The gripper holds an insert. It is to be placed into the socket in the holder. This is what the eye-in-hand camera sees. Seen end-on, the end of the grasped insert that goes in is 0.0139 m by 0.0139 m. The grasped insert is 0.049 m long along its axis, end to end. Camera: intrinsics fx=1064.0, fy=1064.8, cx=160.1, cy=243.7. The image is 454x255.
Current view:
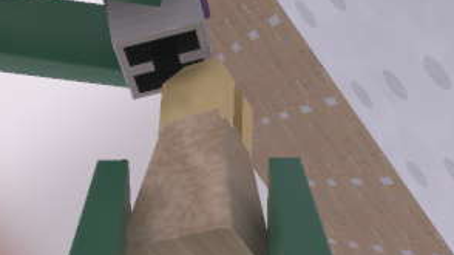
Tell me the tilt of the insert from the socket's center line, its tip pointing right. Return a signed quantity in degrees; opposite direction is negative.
+11
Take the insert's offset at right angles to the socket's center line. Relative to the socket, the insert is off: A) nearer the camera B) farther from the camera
B
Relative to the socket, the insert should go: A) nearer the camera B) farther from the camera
A
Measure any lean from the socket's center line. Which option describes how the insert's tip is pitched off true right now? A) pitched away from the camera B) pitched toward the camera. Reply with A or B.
A
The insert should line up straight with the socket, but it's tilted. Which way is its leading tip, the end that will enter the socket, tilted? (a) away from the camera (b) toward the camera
a
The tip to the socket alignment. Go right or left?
Left
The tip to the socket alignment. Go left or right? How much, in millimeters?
Left, 8 mm
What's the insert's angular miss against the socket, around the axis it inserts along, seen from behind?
15 degrees counterclockwise
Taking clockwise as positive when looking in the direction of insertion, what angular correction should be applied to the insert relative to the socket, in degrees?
15°
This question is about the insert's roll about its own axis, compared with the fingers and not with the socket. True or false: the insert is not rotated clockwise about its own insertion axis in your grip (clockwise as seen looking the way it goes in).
True
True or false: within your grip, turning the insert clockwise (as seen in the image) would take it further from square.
False
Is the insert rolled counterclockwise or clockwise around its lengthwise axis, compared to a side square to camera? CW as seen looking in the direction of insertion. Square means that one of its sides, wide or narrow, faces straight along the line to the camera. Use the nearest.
Counterclockwise
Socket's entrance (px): (166, 62)
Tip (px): (208, 73)
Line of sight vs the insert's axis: 48 degrees
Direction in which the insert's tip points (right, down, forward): [0.06, -0.84, 0.54]
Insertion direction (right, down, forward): [-0.14, -0.84, 0.53]
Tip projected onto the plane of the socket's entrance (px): (205, 59)
